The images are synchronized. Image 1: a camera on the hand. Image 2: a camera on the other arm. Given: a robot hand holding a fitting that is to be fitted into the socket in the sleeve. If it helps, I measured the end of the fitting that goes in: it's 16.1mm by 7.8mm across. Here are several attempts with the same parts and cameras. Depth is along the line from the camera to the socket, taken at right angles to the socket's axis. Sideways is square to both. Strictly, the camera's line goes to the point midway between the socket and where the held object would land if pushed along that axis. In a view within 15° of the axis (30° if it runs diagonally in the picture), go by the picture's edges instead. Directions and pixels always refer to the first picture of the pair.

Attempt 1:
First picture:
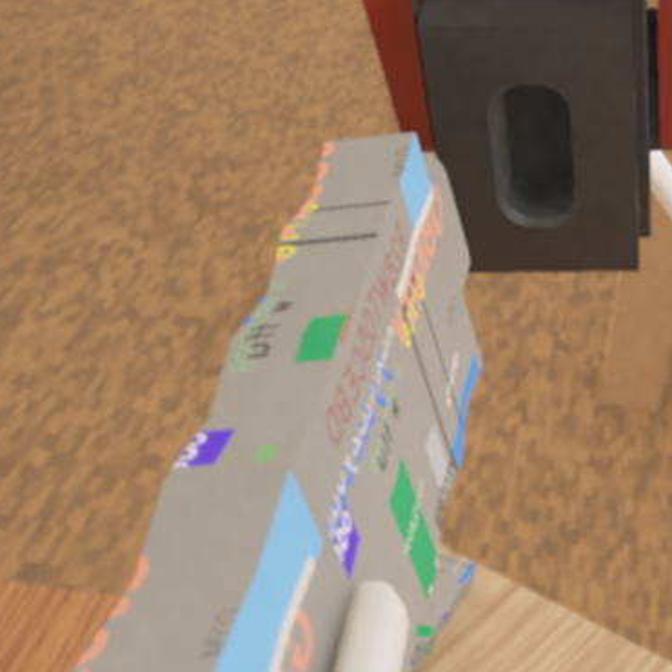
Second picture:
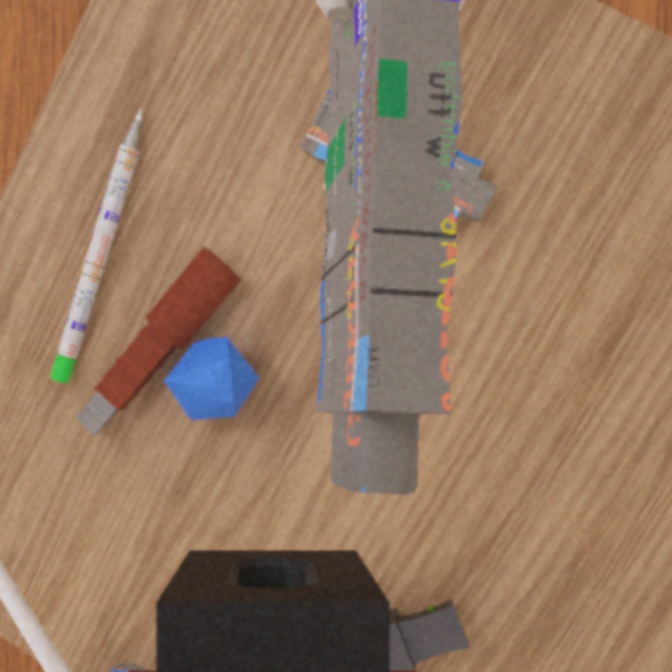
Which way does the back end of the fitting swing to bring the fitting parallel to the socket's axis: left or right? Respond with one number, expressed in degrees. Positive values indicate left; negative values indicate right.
-2
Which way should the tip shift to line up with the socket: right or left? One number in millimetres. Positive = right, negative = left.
+10.7
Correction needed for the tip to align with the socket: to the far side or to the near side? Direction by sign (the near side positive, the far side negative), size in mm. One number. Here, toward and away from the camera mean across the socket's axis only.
+5.0
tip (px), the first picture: (424, 216)

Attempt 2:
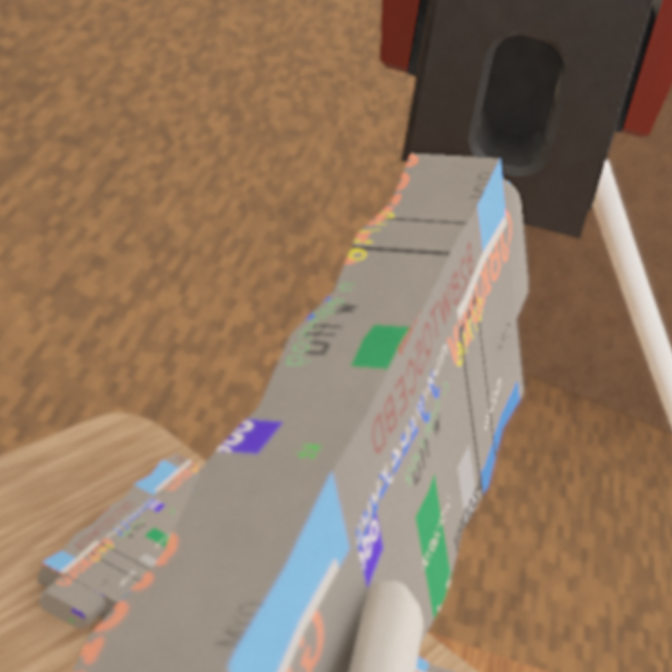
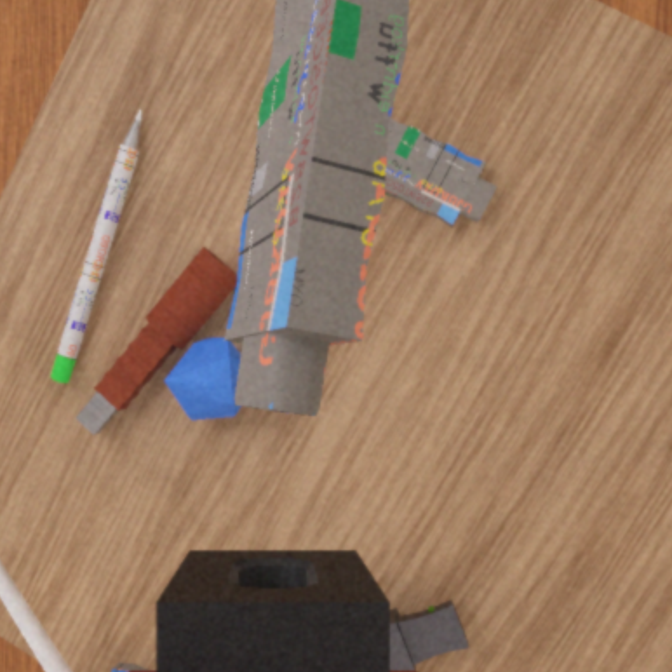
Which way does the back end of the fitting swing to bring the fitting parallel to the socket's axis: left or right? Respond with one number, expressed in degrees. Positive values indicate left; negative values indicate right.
-9
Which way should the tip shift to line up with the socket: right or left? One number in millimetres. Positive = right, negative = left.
+0.5
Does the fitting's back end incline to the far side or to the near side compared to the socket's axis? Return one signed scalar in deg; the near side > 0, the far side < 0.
+1
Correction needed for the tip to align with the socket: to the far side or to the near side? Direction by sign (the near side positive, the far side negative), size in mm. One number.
+6.8
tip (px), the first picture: (491, 239)

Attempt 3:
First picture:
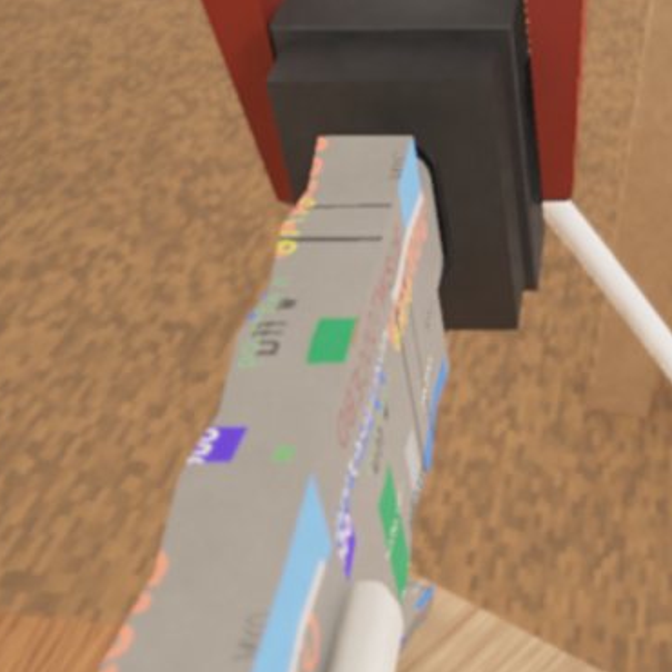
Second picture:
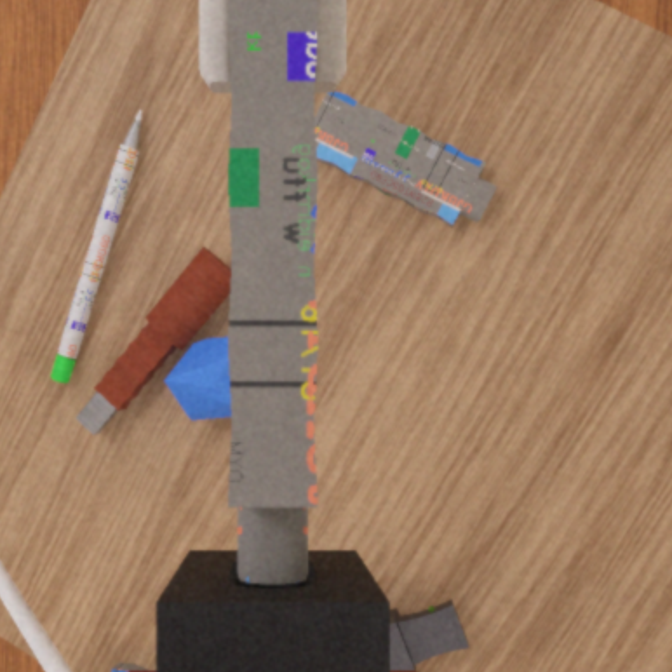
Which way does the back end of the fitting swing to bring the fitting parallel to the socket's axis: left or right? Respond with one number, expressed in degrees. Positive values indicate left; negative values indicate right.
0
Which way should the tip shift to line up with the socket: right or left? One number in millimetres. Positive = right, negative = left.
0.0
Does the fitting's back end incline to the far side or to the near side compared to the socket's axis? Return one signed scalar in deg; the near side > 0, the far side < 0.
0
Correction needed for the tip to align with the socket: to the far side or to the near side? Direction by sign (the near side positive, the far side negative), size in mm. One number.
0.0
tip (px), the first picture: (401, 216)

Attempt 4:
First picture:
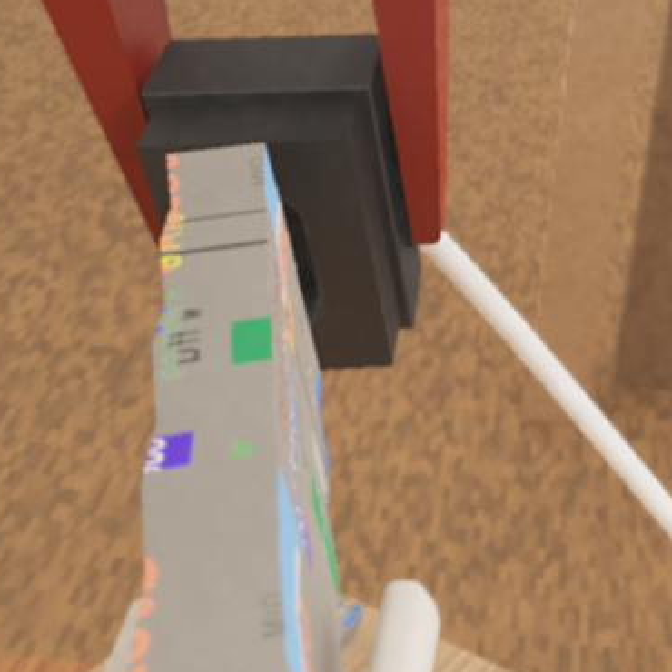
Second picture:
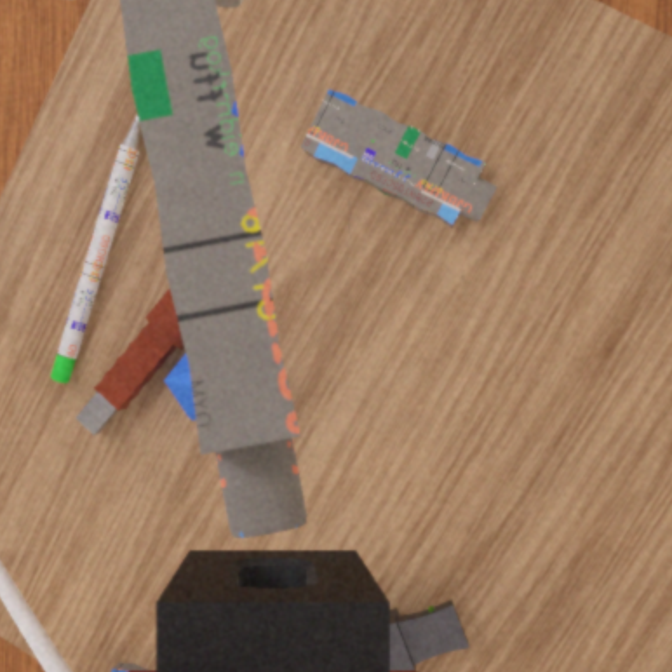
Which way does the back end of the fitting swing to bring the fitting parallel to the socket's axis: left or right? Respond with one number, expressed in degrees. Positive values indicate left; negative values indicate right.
+9
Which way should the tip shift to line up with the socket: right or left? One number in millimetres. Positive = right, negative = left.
+3.6
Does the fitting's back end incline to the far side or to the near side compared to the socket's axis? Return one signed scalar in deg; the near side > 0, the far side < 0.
+5
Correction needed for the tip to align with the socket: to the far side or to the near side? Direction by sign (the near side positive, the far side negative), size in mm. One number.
-7.9
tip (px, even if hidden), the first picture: (249, 230)
